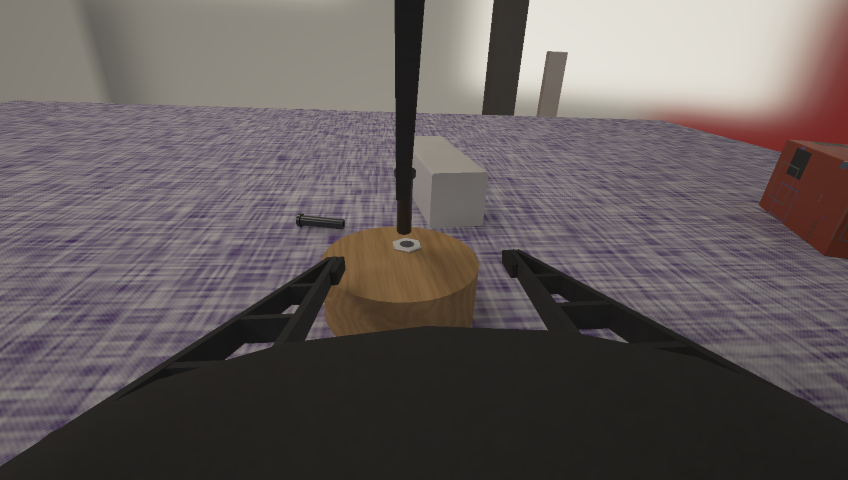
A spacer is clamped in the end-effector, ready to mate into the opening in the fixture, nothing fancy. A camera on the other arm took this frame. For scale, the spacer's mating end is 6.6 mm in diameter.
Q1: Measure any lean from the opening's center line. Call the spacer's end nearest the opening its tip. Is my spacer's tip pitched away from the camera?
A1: Yes.

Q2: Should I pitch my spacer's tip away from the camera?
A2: No.

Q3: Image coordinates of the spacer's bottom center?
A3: (404, 230)

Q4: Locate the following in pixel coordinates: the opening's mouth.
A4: (407, 243)

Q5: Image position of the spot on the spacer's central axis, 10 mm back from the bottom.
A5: (404, 211)

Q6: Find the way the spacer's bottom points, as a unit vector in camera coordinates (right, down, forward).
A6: [-0.05, 0.79, 0.61]

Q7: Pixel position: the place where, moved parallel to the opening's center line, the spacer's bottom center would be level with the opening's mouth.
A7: (403, 244)

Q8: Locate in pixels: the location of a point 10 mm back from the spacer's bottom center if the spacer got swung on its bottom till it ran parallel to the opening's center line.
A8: (404, 209)

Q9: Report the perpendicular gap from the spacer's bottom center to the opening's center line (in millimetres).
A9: 2
